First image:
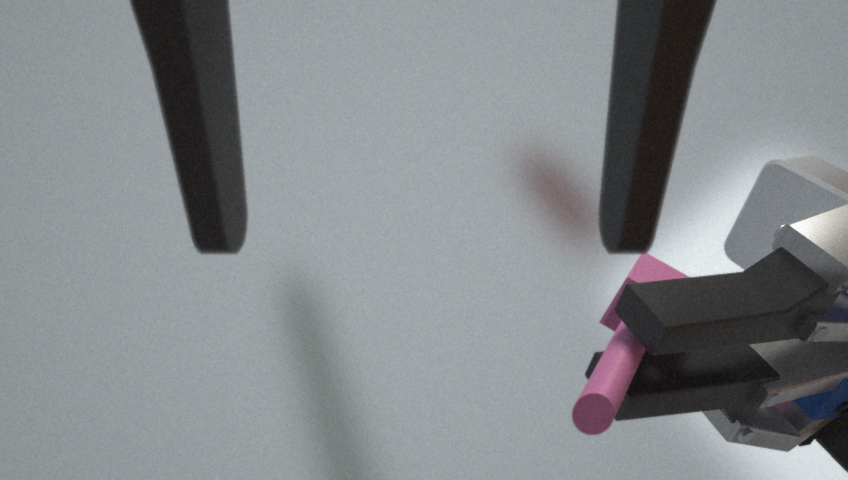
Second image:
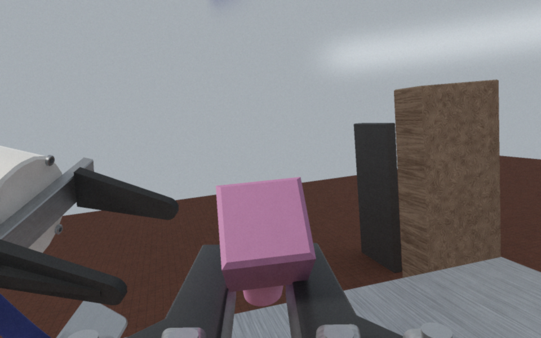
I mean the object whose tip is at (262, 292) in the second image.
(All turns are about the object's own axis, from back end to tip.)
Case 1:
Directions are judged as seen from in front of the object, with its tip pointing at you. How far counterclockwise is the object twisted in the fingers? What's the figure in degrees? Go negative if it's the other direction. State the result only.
-6
